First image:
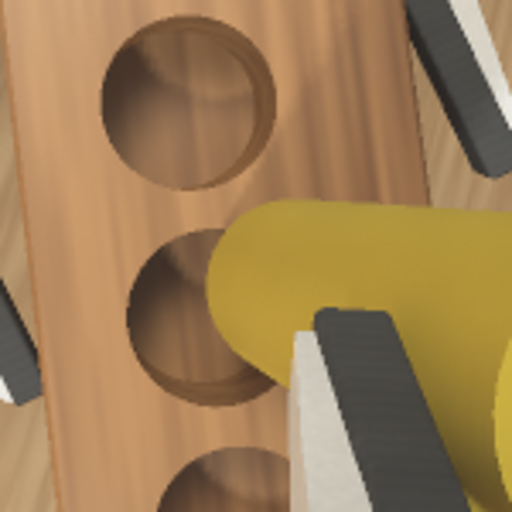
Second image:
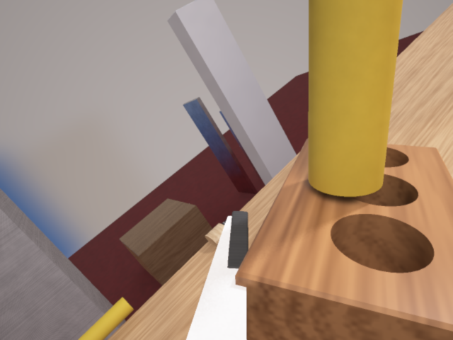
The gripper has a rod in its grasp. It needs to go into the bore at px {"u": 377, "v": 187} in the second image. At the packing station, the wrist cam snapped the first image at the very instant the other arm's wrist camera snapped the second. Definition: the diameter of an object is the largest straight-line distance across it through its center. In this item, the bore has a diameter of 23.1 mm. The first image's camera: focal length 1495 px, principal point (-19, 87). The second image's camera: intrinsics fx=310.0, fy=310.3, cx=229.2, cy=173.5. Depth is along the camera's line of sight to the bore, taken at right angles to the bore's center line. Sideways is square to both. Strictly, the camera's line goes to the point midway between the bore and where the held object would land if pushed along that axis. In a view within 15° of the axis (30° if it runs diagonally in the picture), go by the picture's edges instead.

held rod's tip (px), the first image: (293, 286)
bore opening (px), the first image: (215, 317)
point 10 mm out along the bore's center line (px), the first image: (223, 325)
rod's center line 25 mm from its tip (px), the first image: (340, 302)
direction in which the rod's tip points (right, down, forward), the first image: [0.00, 0.06, 1.00]
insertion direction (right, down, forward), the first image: [0.06, 0.06, 1.00]
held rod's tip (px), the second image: (344, 179)
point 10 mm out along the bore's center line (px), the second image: (382, 158)
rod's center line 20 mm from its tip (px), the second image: (347, 118)
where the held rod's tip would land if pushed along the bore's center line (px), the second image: (343, 187)
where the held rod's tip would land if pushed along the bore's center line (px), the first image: (290, 285)

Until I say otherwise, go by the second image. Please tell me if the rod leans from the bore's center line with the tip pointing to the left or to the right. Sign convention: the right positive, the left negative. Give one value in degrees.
+3

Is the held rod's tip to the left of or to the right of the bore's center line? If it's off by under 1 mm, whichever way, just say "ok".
left

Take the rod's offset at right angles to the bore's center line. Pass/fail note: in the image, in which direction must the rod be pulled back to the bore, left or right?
Right

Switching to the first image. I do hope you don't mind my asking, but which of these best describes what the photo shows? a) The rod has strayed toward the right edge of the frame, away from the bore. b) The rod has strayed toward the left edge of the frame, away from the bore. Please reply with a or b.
a

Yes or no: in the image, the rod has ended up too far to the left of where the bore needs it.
No
